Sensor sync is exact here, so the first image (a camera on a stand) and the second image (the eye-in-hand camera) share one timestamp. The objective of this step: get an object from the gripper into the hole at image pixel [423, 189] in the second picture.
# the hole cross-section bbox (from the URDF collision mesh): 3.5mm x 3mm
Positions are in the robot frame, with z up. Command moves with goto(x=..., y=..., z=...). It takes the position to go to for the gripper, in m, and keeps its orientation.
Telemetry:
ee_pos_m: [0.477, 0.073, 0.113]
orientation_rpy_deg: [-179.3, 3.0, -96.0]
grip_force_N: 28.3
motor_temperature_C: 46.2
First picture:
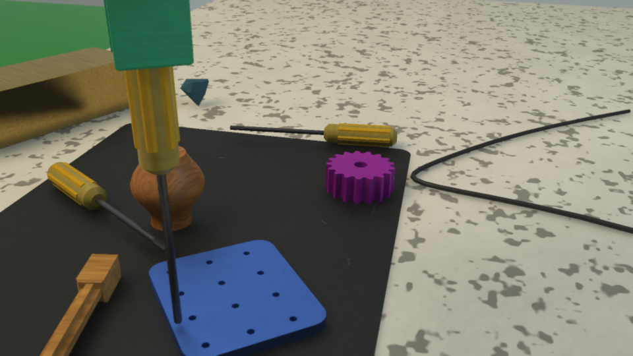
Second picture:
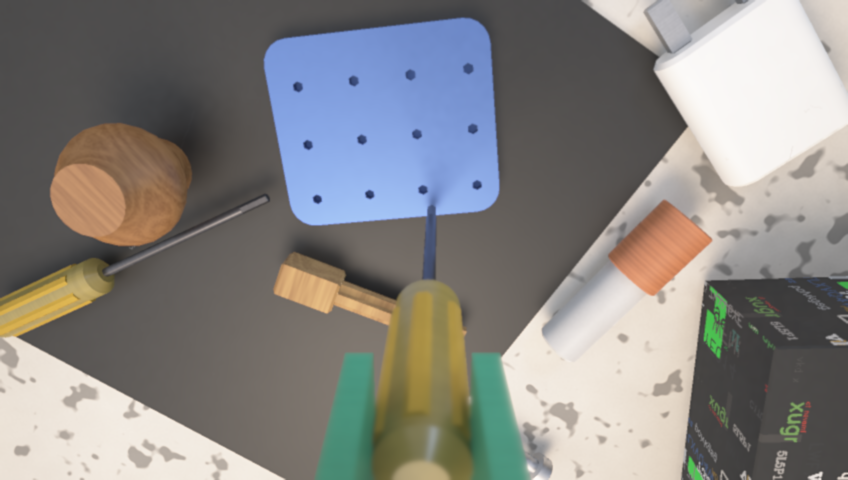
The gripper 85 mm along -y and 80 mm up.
goto(x=0.477, y=-0.012, z=0.193)
